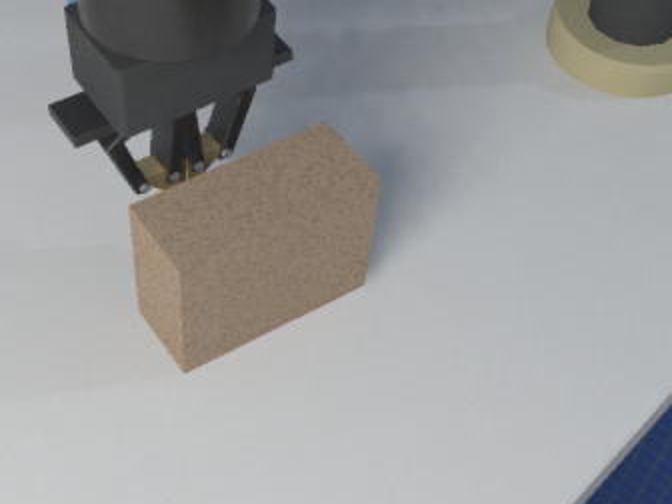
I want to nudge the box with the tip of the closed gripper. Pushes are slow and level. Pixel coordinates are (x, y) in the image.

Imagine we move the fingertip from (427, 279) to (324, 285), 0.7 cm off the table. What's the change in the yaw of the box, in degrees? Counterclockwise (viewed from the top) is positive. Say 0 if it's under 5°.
8
